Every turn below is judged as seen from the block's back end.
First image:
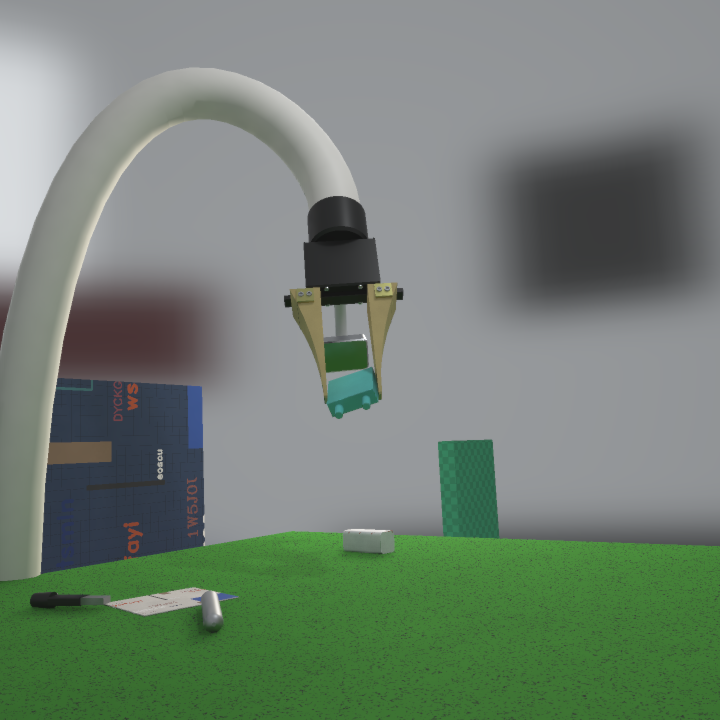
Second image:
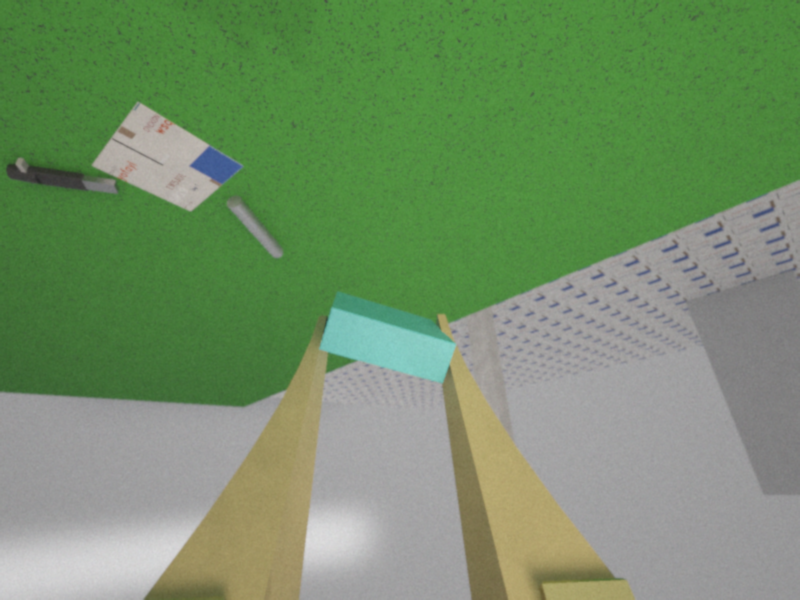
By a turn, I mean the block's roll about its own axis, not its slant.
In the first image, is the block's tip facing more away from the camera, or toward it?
toward
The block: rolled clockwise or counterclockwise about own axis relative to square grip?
clockwise
